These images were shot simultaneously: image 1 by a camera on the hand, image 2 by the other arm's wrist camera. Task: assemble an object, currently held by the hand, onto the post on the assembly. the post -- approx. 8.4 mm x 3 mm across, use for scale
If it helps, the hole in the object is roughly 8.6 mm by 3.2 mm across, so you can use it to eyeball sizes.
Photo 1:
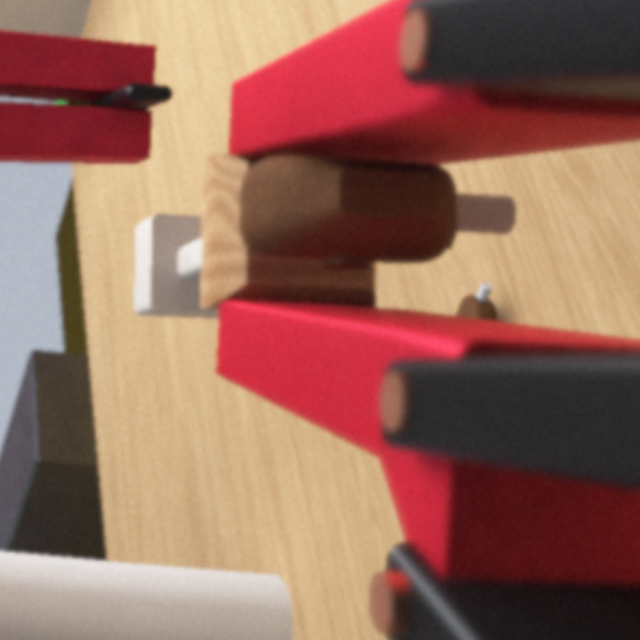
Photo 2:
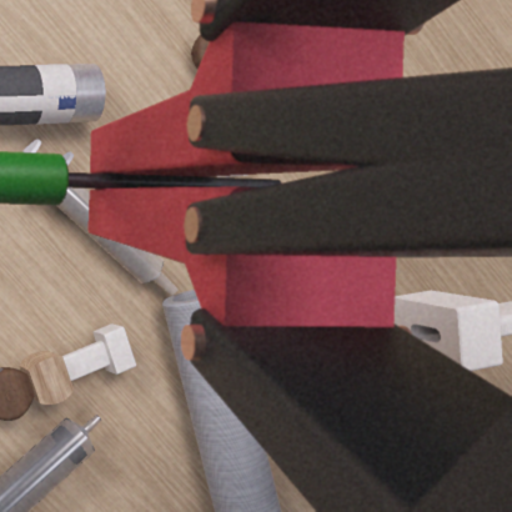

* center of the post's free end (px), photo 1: (150, 92)
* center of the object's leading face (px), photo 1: (197, 272)
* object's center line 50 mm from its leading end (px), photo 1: (317, 223)
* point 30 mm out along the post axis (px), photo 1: (195, 72)
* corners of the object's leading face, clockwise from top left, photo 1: (135, 223), (260, 229), (259, 320), (133, 315)
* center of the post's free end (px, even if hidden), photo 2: (273, 186)
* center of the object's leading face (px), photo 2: (425, 333)
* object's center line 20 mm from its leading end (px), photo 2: (500, 319)
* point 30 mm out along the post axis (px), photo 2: (397, 190)
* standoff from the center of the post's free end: 38 mm
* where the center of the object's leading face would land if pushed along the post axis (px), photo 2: (268, 335)
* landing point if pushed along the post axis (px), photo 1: (139, 266)
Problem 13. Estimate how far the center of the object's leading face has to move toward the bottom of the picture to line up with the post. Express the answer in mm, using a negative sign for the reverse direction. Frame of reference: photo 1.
-31
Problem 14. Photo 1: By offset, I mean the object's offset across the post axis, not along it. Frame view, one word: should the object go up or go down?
up
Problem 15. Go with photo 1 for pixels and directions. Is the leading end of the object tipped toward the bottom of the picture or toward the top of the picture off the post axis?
down
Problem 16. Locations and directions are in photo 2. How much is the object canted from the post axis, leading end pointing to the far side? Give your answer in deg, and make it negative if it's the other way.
+1
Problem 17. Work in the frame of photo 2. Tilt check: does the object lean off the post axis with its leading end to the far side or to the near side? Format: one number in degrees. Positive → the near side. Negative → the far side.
-1
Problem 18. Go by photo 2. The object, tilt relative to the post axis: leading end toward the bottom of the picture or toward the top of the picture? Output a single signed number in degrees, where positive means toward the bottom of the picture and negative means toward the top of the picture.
+8
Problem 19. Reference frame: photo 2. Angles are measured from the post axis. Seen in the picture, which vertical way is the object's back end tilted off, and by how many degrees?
Up, 8°
